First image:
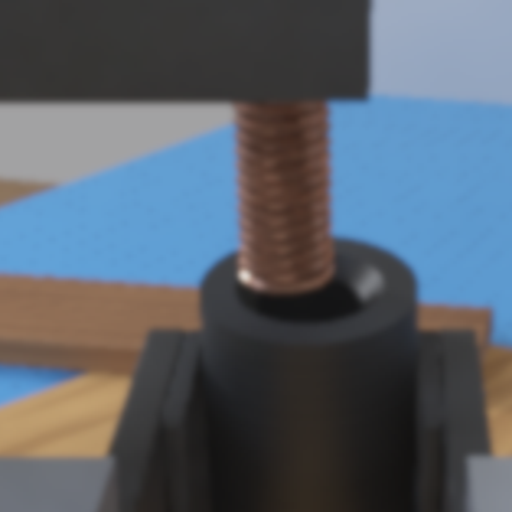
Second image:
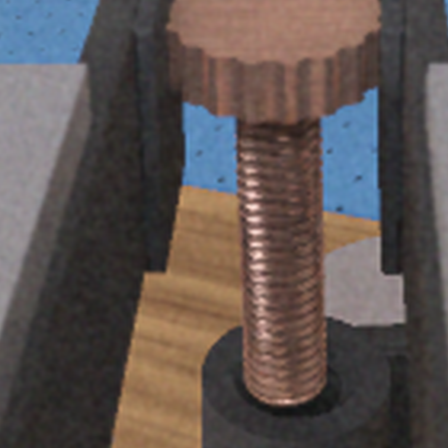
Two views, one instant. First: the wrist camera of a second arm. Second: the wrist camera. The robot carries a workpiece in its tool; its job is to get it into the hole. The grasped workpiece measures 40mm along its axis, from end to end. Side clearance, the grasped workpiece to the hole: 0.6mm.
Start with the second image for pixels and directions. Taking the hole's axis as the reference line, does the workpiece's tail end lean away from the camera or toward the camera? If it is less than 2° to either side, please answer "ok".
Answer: ok
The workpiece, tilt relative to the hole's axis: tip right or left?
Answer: Right
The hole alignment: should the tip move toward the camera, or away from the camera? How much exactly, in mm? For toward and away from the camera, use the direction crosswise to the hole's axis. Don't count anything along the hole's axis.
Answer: Away, 1.8 mm
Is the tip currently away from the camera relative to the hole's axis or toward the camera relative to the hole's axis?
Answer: Toward
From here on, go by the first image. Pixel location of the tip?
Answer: x=286, y=273
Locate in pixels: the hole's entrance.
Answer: x=309, y=285
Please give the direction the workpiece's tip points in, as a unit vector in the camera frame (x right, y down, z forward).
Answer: [0.00, 0.89, 0.45]
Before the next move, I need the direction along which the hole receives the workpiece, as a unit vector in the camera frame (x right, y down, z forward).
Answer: [0.00, 0.88, 0.48]
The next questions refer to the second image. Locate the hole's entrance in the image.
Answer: x=296, y=373
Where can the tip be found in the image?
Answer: x=285, y=379
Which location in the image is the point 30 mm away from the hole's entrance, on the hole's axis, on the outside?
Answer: x=300, y=105
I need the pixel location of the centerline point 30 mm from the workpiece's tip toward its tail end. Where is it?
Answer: x=277, y=108
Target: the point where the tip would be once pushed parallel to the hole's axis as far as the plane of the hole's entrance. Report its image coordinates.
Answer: x=285, y=385
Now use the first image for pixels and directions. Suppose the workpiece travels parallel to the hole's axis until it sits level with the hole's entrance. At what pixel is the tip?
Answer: x=287, y=281
